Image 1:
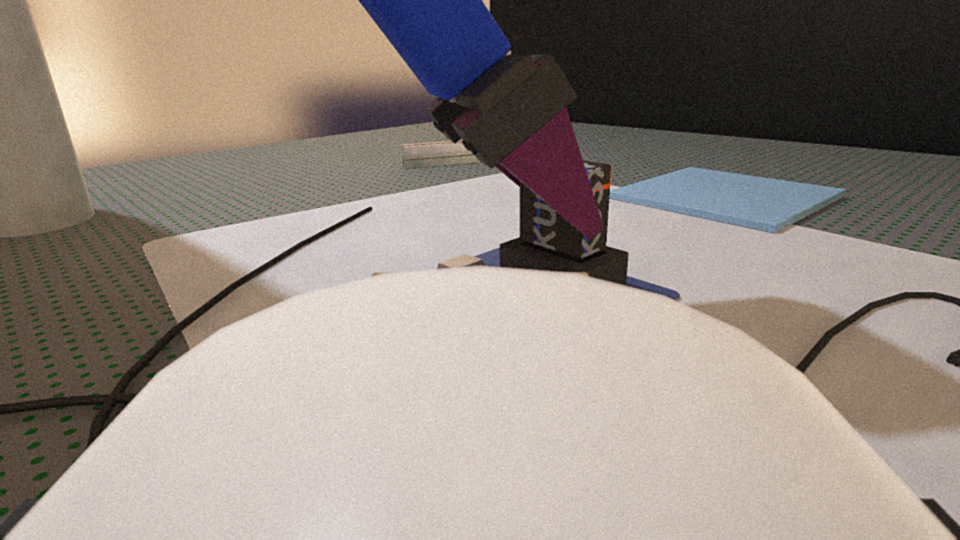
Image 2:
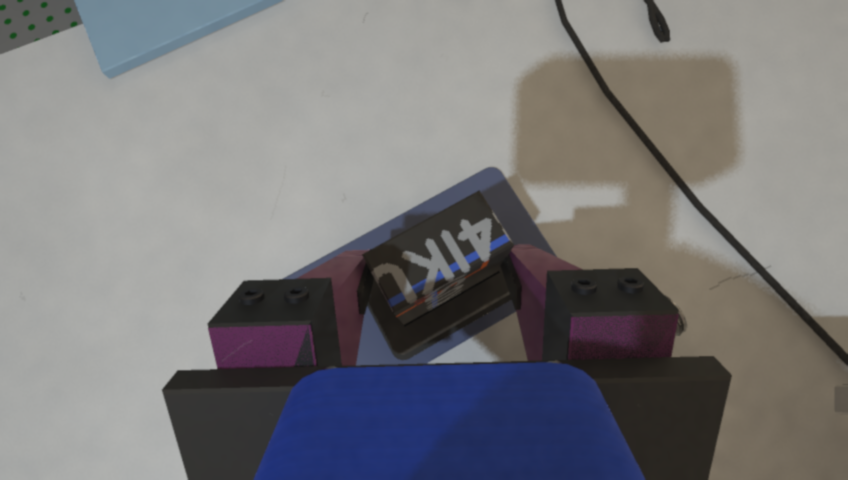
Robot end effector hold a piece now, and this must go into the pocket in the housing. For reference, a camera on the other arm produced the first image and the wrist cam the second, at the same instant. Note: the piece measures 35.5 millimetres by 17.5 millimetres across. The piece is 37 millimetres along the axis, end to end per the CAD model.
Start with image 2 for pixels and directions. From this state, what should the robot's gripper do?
It's lined up and straight, so push it straight in.
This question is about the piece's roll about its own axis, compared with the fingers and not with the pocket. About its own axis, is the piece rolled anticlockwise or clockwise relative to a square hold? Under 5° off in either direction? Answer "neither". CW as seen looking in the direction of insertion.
Anticlockwise
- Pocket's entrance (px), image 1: (562, 248)
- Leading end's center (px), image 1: (561, 244)
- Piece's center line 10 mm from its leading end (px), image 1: (562, 223)
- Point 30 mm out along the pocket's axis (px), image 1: (563, 182)
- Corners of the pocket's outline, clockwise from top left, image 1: (518, 244), (544, 234), (608, 252), (582, 263)
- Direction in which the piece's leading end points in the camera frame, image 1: [0.03, 0.92, 0.38]
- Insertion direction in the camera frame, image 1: [0.03, 0.93, 0.38]
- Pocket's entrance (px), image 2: (438, 275)
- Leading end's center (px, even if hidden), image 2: (438, 275)
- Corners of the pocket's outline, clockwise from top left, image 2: (378, 278), (471, 226), (500, 272), (404, 326)
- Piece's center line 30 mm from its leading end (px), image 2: (437, 255)
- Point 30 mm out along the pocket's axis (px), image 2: (438, 256)
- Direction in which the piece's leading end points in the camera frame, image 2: [0.03, 0.25, 0.97]
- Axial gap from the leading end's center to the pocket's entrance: 1.6 mm
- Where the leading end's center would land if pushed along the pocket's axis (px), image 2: (438, 276)
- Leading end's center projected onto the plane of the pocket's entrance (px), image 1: (561, 248)
